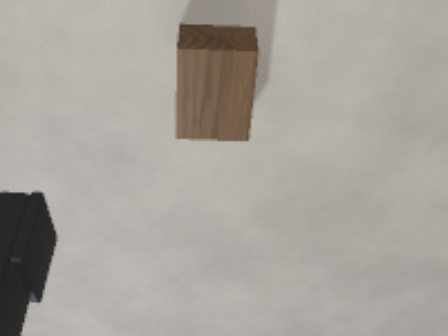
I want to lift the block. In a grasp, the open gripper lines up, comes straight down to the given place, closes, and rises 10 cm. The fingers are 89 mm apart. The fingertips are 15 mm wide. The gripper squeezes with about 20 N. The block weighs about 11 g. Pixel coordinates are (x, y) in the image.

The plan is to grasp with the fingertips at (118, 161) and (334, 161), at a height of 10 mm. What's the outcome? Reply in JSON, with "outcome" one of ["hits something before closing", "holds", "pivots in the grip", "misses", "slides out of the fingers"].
{"outcome": "misses"}
